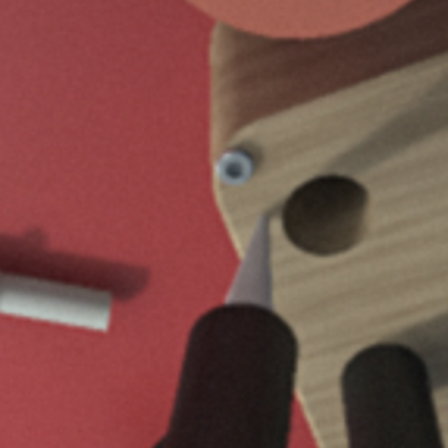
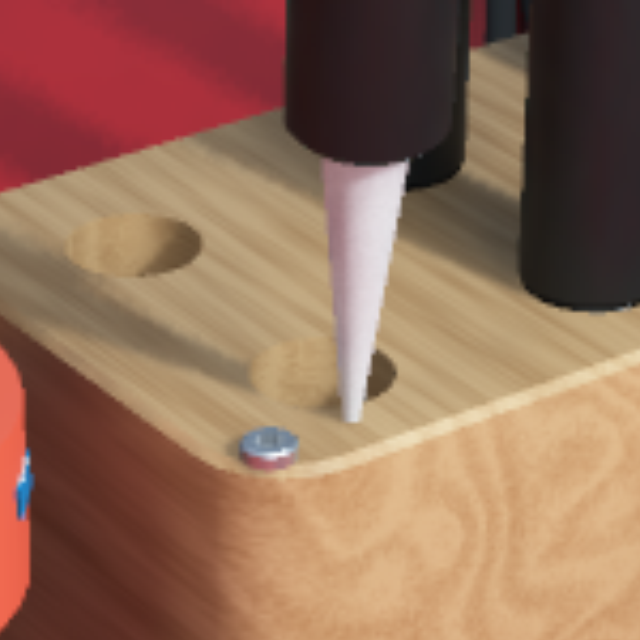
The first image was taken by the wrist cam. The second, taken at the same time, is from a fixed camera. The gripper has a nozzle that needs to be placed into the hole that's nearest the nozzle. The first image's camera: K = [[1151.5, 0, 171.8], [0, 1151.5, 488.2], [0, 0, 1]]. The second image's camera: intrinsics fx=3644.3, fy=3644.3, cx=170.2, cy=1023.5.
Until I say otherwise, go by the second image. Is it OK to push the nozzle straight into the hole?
No. Tilt the nozzle's tail end 7° away from the viewer, pivoting on its tip. Move the nozzle 3.2 mm to the left and 10.6 mm away from the viewer. Then slide it straight in.
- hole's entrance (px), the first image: (327, 216)
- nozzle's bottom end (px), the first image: (263, 219)
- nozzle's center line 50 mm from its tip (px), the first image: (233, 404)
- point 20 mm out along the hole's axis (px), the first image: (337, 282)
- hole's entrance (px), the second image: (322, 372)
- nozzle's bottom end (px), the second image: (350, 417)
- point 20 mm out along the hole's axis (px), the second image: (323, 204)
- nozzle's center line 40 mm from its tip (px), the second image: (368, 89)
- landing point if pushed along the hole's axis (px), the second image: (350, 420)
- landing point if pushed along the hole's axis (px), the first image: (263, 218)
